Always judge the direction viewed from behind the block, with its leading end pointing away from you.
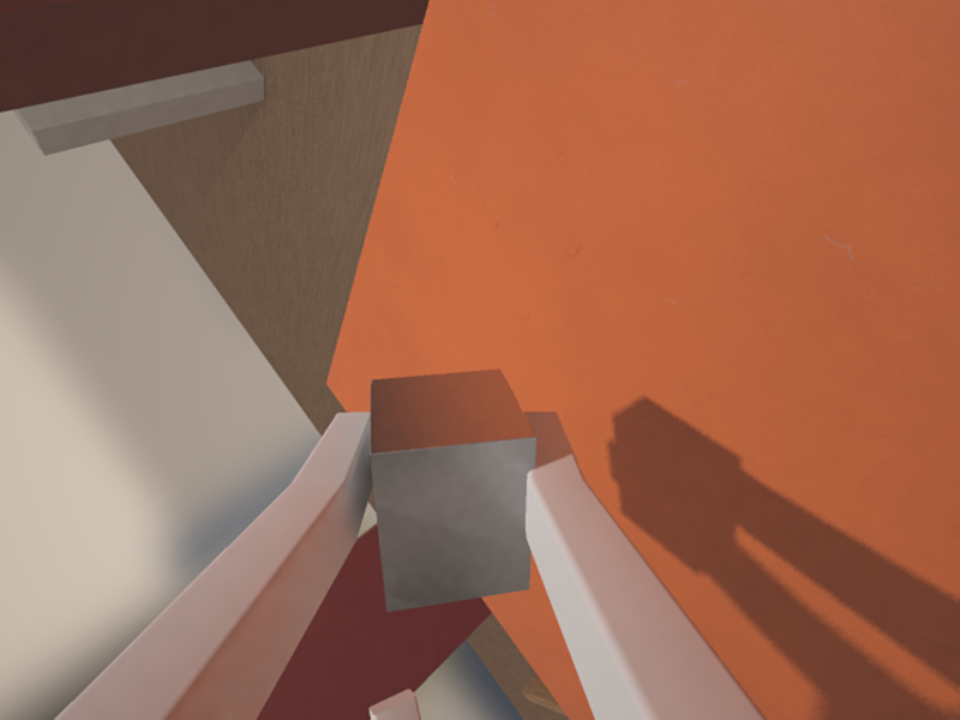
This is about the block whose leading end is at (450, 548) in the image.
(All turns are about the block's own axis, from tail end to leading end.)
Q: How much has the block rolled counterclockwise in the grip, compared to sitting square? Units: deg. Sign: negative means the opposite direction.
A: 11
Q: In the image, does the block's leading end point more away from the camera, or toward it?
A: Away
